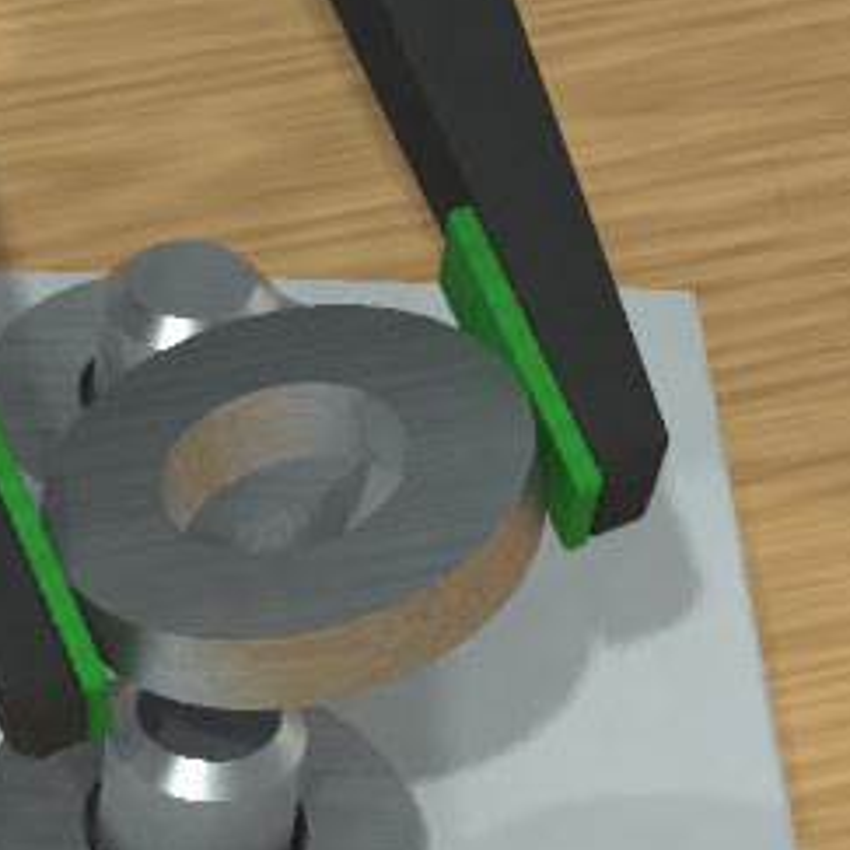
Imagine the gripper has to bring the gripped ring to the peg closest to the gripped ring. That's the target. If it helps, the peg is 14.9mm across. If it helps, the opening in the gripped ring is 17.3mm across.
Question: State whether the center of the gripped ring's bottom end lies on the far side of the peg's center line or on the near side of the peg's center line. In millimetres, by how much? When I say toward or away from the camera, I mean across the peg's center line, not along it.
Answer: 0.3 mm to the near side

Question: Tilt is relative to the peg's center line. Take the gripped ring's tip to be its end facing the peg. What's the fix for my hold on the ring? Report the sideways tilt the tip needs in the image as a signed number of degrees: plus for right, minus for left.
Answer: -15°

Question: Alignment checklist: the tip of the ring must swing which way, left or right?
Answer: left

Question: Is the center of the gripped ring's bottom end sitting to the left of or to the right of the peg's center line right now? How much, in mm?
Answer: 4.8 mm right

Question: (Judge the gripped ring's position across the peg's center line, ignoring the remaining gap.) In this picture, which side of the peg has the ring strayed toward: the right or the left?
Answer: It has strayed toward the right.

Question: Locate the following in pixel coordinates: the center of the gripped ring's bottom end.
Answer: x=299, y=539

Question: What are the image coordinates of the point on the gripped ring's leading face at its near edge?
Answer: x=279, y=711

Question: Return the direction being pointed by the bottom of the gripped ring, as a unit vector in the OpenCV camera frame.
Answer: [0.27, 0.62, 0.73]

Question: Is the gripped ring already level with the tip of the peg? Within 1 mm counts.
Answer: no

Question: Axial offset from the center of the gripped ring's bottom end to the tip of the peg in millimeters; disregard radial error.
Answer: 17.7 mm

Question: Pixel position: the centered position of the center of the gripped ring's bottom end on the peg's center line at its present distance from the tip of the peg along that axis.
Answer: x=232, y=528

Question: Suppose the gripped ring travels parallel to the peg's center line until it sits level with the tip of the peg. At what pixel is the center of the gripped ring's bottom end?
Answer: x=272, y=721

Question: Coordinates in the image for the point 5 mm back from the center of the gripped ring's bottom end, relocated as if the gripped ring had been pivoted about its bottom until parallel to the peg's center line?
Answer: x=307, y=484
